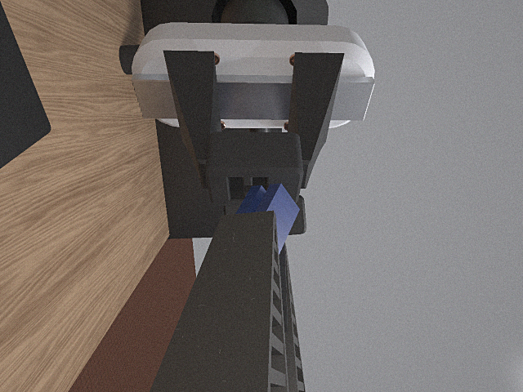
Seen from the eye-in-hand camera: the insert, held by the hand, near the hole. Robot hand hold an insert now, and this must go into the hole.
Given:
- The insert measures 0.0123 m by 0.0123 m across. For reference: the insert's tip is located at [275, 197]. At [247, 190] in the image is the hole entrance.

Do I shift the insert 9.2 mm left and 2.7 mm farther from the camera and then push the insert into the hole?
No. Swing the insert's back end 25° right, pivoting on its tip. Turn it 36° clockwise, as seen from its back end. Then make that move, and push it straight in.
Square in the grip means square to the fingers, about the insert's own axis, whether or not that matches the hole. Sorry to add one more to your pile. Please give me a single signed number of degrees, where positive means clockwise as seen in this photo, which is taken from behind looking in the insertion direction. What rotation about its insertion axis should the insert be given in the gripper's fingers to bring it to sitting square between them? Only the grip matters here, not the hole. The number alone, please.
25
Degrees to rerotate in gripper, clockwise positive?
+25°
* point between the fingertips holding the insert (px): [256, 232]
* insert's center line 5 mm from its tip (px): [269, 209]
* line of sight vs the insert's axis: 57°
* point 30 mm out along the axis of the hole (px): [246, 273]
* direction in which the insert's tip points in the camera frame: [0.41, -0.75, 0.52]
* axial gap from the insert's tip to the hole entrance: 5.2 mm
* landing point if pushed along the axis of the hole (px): [274, 184]
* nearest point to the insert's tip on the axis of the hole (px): [247, 202]
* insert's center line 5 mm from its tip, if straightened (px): [276, 210]
